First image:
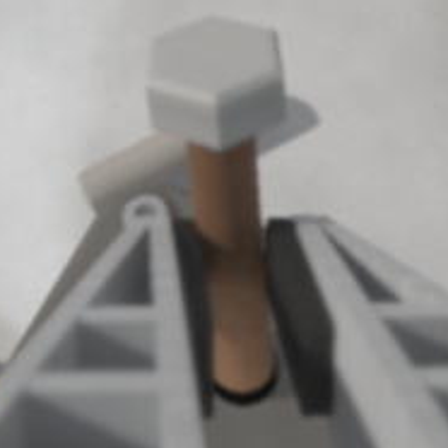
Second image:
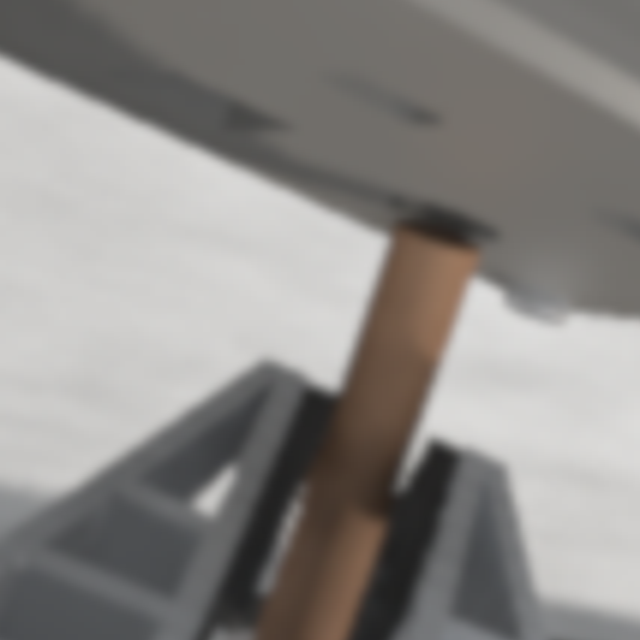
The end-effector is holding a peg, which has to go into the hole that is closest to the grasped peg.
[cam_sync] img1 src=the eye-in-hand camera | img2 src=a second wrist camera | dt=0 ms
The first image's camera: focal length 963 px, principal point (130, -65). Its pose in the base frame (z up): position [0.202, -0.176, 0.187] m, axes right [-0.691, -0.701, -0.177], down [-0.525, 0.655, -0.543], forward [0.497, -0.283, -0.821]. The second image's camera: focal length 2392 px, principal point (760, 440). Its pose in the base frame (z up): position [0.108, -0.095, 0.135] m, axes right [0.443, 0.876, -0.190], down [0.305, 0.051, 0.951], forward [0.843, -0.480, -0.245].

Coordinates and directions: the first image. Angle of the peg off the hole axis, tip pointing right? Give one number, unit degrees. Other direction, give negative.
1
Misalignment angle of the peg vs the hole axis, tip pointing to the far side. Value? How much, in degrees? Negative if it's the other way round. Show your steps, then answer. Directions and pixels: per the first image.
Tip at (241, 364)
30 mm back along its center line: (217, 102)
If it were straight, that would be at (233, 227)
The difference has a component of 138.9 px to the far side
At about 12.47 px/mm, that's 138.9 / 12.47 = 11.1 mm
Its tail end leans asin(11.1 / 30) = 22° that way, so its tip points to the near side
So: -22
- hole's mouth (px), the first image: (241, 365)
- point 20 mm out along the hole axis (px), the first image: (236, 284)
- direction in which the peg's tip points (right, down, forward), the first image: [0.12, 0.88, 0.46]
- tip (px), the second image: (438, 235)
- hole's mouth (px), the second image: (444, 218)
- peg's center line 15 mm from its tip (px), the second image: (362, 456)
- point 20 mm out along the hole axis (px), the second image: (341, 526)
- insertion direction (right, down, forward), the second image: [0.29, -0.95, 0.14]
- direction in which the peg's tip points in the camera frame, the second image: [0.35, -0.91, -0.23]
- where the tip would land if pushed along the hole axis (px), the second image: (444, 217)
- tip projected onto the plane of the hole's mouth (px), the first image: (242, 368)
